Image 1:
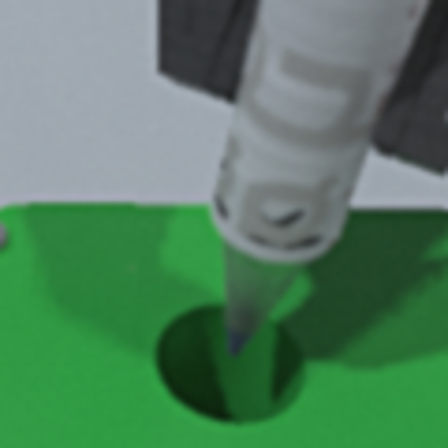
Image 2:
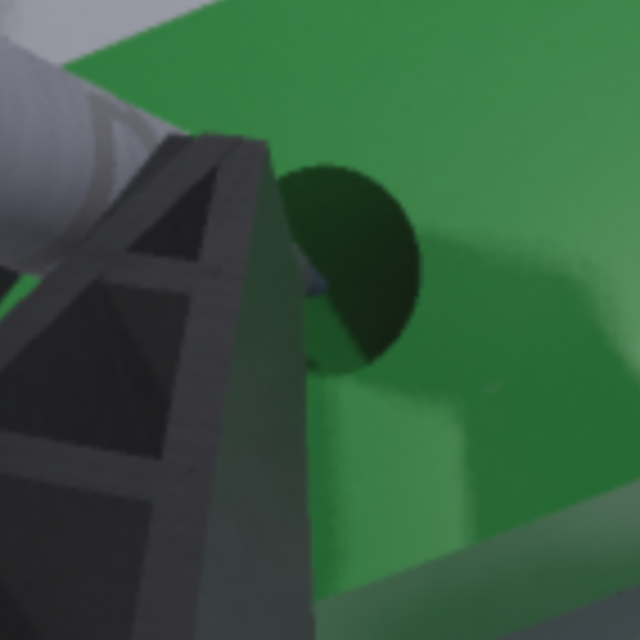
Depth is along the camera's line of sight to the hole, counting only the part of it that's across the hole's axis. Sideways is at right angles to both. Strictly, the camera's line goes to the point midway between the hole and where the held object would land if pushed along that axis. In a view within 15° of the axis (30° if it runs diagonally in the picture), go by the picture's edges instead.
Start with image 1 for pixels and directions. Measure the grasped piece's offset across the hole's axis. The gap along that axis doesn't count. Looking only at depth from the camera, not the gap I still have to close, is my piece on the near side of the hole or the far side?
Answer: It's on the far side.

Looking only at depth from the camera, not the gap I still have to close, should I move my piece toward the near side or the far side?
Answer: Toward the near side.
